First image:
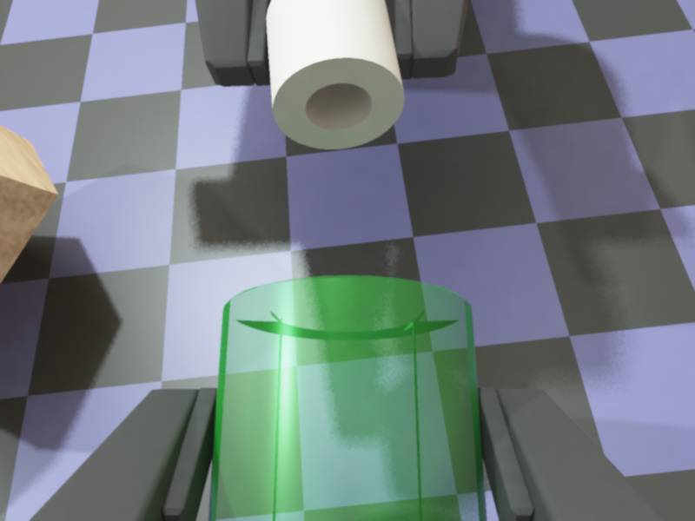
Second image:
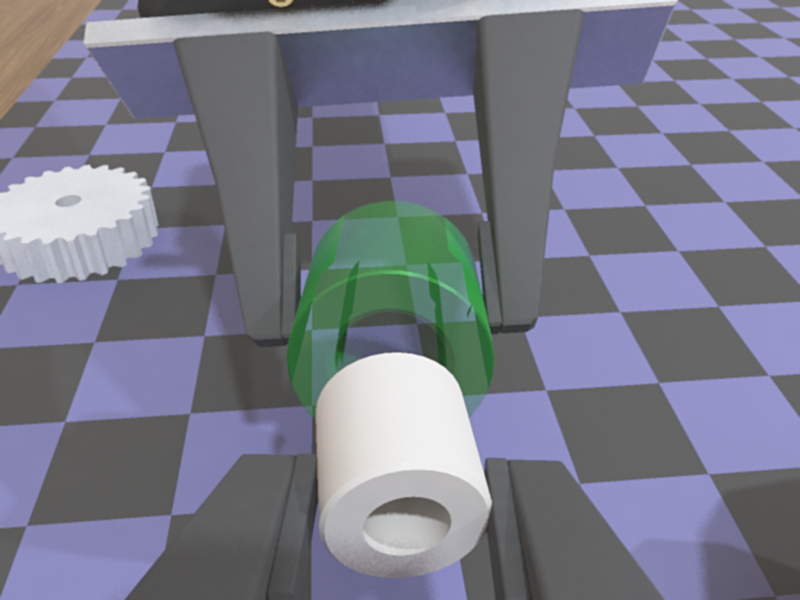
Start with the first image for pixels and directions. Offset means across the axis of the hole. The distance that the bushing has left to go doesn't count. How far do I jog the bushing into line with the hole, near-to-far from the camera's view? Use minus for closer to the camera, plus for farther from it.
+9 mm

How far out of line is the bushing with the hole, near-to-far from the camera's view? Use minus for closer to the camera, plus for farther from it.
-9 mm

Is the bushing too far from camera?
No

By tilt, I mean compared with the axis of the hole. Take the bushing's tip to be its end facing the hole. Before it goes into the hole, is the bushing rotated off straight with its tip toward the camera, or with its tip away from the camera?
It's rotated with its tip toward the camera.

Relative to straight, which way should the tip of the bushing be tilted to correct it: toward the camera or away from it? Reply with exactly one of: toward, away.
away

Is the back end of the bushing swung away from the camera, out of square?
Yes

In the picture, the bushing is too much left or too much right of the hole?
Too much left

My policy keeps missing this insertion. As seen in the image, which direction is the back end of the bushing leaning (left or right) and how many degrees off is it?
Left, 6 degrees

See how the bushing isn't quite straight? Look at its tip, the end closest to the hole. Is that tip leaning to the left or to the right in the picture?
Right
